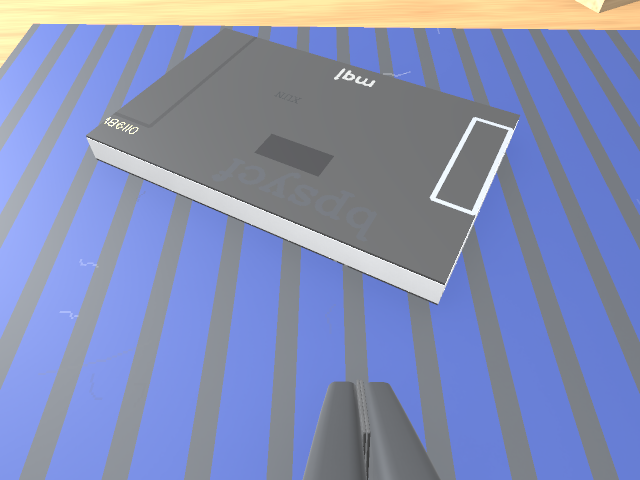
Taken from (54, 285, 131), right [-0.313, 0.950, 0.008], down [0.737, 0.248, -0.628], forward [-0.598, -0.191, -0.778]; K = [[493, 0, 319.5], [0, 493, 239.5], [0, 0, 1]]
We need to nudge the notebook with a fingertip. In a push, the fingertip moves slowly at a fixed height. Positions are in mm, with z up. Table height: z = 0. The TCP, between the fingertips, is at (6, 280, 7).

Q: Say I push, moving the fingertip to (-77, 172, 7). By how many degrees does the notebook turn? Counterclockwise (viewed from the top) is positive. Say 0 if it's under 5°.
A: -16
